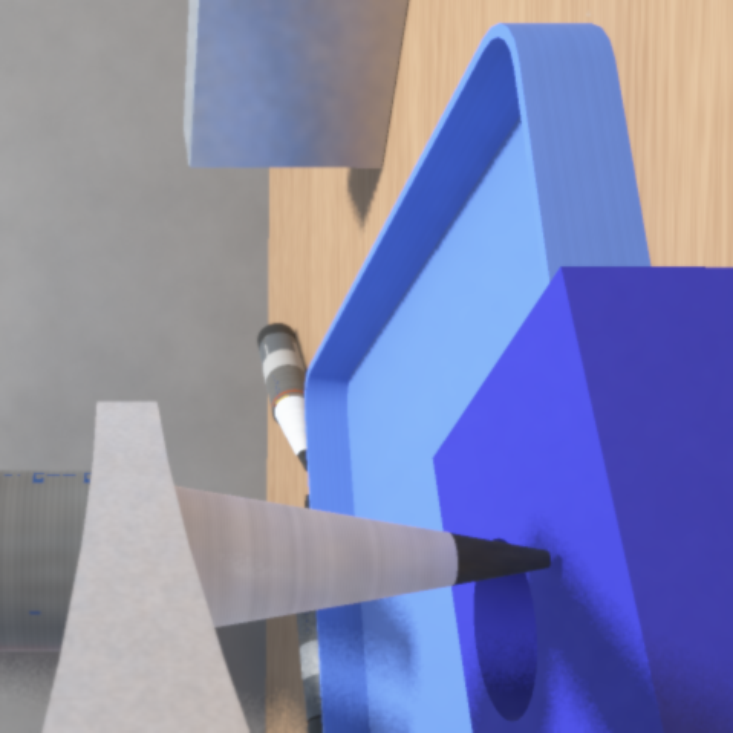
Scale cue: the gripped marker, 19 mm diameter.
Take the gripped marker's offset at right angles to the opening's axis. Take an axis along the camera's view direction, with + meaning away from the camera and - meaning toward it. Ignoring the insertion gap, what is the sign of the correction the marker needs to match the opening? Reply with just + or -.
+
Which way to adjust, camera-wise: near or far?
Far.
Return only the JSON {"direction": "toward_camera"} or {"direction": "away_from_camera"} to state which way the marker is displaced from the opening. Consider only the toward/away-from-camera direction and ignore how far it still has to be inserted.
{"direction": "toward_camera"}
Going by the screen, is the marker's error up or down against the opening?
The error is up on the screen.
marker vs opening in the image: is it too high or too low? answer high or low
high
